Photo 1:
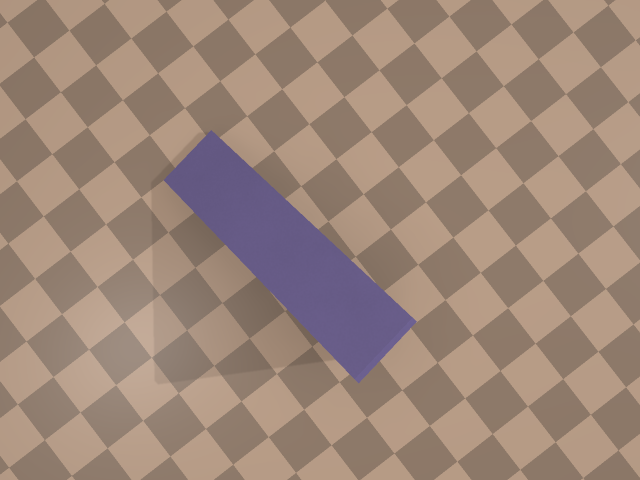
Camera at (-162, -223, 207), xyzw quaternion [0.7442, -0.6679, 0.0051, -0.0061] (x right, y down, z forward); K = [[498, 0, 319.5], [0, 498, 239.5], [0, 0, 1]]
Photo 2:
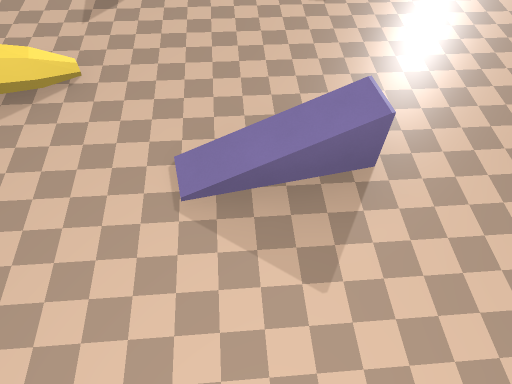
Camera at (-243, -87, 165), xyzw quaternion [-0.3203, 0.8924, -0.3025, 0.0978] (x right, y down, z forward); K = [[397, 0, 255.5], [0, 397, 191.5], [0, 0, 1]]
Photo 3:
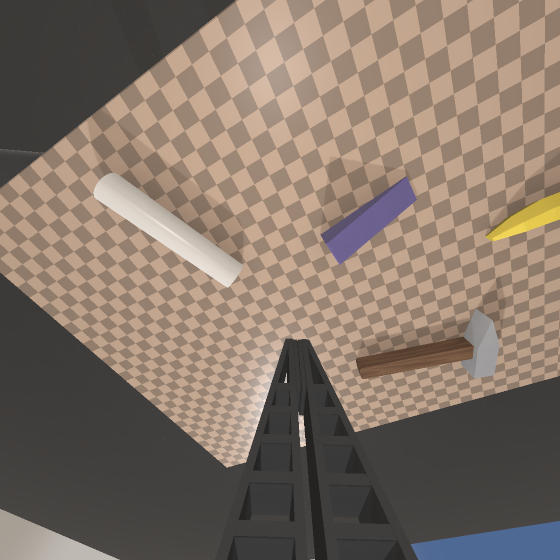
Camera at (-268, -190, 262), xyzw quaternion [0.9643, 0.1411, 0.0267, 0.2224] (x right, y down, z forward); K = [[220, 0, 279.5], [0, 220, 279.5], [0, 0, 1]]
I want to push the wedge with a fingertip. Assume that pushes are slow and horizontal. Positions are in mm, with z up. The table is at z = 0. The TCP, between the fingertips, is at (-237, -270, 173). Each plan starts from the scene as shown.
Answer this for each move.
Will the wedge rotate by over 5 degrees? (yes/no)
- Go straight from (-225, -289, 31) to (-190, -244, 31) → no
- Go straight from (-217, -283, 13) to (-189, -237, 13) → no
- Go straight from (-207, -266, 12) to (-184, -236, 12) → no
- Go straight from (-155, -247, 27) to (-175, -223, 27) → yes
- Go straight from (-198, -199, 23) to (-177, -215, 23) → no
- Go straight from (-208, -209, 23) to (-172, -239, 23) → yes
